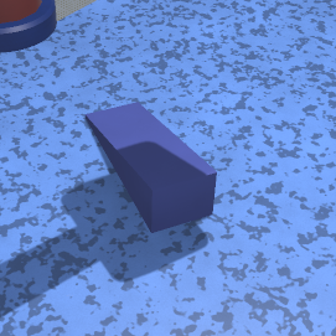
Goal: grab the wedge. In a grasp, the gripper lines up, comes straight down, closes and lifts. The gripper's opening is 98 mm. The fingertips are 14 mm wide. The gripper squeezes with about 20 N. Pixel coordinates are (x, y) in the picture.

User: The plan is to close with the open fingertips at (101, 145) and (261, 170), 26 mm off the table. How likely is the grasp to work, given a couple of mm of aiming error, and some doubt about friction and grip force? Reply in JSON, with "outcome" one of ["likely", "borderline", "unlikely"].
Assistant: {"outcome": "unlikely"}
